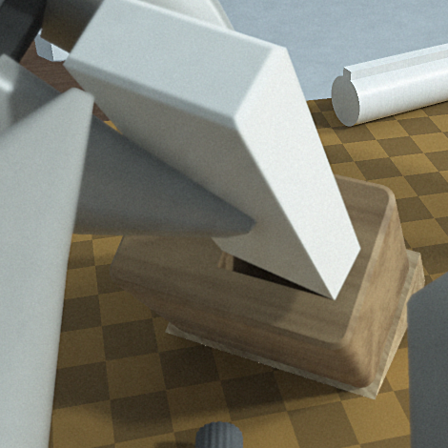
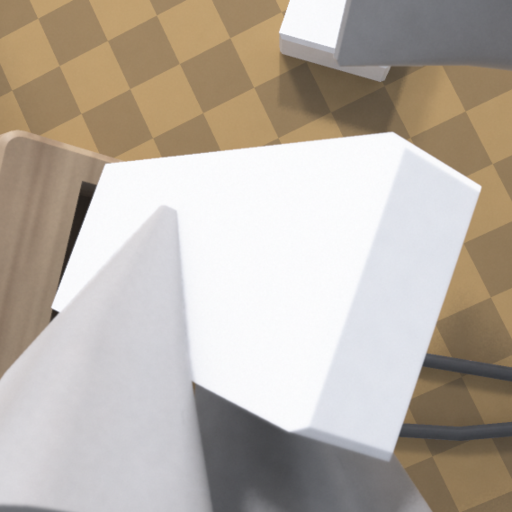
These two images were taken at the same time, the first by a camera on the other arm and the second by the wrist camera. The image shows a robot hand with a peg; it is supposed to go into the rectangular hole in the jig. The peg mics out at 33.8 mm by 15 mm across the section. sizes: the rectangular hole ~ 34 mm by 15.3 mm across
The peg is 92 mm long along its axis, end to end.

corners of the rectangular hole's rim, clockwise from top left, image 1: (236, 217), (351, 246), (333, 299), (217, 266)
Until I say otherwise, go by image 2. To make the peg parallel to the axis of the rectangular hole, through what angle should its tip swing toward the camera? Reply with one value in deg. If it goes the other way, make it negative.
0
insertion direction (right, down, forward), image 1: [0.22, 0.35, 0.91]
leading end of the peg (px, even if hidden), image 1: (290, 251)
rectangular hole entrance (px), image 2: (96, 259)
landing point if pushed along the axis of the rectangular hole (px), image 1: (295, 258)
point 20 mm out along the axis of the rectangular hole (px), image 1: (265, 230)
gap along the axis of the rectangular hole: 6.1 mm
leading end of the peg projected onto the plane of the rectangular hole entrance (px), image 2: (97, 245)
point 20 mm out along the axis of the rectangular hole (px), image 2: (128, 267)
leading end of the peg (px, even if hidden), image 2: (106, 246)
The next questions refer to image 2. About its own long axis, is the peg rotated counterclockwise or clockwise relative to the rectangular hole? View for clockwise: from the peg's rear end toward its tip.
clockwise
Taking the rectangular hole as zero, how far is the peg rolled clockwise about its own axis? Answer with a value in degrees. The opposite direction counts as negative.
8
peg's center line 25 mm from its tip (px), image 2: (151, 255)
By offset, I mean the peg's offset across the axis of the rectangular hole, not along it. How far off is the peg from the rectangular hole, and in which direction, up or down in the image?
3.5 mm up
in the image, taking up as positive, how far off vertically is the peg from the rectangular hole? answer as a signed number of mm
+3.5 mm
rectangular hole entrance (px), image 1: (283, 257)
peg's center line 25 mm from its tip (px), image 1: (268, 215)
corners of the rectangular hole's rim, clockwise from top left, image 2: (82, 180), (141, 197), (109, 336), (48, 325)
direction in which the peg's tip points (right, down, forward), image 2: [-0.45, -0.10, 0.89]
